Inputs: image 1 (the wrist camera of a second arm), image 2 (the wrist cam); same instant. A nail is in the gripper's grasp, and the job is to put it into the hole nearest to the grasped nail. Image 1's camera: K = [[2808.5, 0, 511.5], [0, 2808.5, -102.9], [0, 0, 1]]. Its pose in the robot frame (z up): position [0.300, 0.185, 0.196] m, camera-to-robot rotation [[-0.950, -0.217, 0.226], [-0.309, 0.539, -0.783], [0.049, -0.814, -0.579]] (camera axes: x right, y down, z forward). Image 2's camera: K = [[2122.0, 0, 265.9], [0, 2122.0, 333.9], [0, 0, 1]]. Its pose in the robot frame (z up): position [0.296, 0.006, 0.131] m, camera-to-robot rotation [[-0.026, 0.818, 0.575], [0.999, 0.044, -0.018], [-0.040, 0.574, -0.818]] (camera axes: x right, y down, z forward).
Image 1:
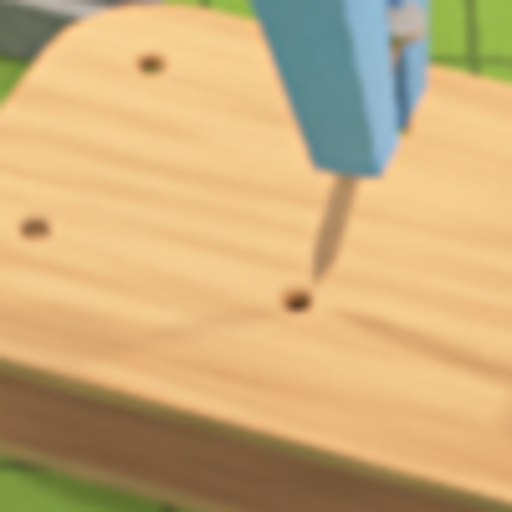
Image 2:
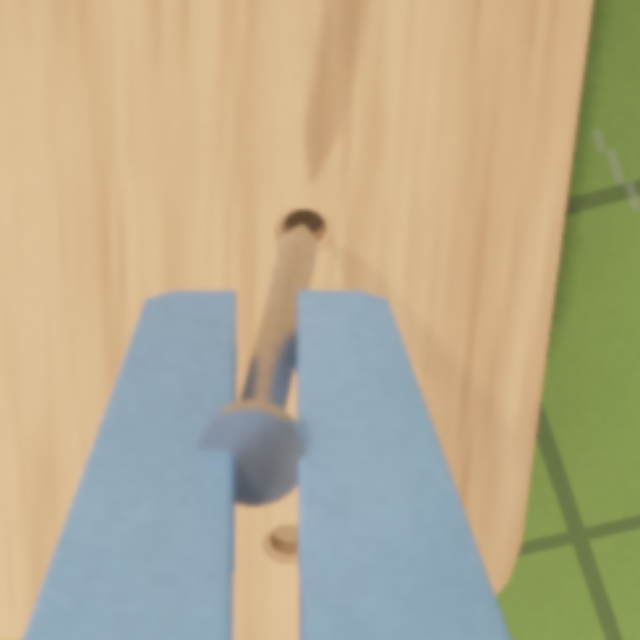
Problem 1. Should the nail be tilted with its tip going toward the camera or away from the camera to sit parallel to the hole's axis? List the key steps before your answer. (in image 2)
If it were straight, the nail would be seen about 32° from end-on
It's seen about 21° from end-on
Its rear end leans 32 - 21 = 11° toward the camera, so its tip points away from the camera
=> Toward
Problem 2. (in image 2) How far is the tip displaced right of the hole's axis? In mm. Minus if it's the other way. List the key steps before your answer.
Tip at x=303, y=226, hole at x=304, y=231
Gap along the axis ≈ 2.2 mm
Pushed straight in, it lands at x=303, y=208
Its miss has a component of 1.3 px left
Scale that way ≈ 15.31 px/mm
Offset = 1.3 / 15.31 = 0.1 mm
=> -0.1
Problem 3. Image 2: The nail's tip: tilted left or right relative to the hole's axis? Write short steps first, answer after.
Tip at x=303, y=226
30 mm back along its center line: x=256, y=434
If it were straight, that would be at x=288, y=530
The difference has a component of 36.2 px left
At about 19.22 px/mm, that's 36.2 / 19.22 = 1.9 mm
Its rear end leans asin(1.9 / 30) = 4° that way, so its tip points right
=> Right
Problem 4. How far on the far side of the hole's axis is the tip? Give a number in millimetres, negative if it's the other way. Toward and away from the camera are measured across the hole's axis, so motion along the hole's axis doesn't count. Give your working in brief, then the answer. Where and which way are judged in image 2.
Image 2: tip at x=303, y=226, hole at x=304, y=231
Image 1: tip at x=315, y=284, hole at x=297, y=297
Let g be the gap along the axis, d the offset away from image 2's camera, and s the offset to the right in image 2
s ≈ -0.1 mm
In image 2 it looks -0.3 mm out along the axis: 0.53 g + 0.85 d = -0.3
In image 1 it looks 1.7 mm across the axis (right is positive): -0.93 d - 0.37 s = 1.7
Solving: g = 2.3 mm, d = -1.8 mm
=> -1.8
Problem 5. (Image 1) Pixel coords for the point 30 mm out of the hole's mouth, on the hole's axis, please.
x=298, y=45
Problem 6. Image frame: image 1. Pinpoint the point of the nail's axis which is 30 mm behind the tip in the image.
x=388, y=38
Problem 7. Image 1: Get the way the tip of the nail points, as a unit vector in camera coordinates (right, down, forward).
[-0.25, 0.79, 0.56]
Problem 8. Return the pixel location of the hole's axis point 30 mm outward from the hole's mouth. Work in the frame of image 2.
x=290, y=528
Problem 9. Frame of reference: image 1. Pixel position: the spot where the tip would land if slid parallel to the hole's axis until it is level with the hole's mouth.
x=315, y=301
